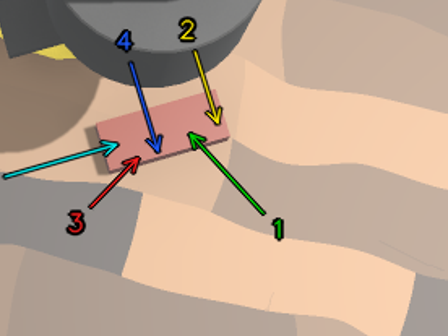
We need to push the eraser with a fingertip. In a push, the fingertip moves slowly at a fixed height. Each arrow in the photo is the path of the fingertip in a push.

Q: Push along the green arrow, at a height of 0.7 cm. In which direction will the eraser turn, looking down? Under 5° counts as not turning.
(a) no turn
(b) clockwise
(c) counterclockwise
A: c
